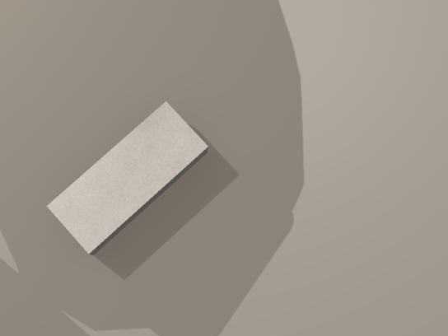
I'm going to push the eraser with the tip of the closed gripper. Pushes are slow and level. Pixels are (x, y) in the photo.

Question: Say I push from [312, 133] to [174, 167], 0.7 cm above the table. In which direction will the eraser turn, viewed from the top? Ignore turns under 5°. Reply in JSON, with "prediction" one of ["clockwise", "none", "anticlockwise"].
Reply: {"prediction": "anticlockwise"}
